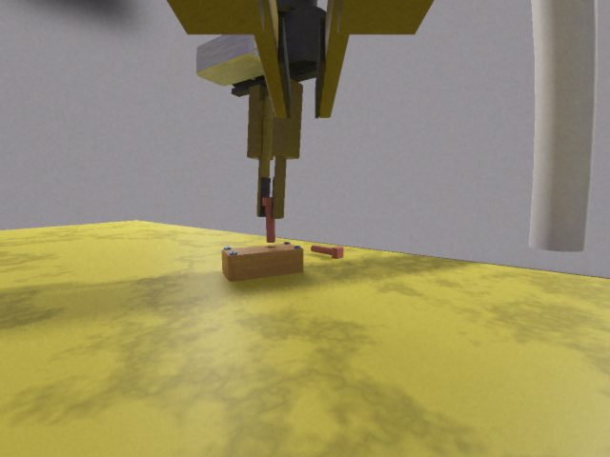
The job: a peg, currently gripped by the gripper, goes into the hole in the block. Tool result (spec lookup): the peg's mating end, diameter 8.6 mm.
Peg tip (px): (270, 242)
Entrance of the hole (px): (270, 246)
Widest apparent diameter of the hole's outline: 10 px
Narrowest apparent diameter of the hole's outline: 2 px
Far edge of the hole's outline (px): (270, 245)
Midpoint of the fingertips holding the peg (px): (270, 217)
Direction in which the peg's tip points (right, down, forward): [0.01, 0.99, 0.12]
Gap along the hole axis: 4 mm
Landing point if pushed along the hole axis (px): (271, 246)

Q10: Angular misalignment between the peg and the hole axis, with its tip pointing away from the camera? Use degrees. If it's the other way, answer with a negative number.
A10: 0

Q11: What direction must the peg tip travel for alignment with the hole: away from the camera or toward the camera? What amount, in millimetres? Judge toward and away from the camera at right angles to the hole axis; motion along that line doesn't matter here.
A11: Hard to tell from this view: probably between 5 mm toward and 18 mm away. A closer look or another angle would help.
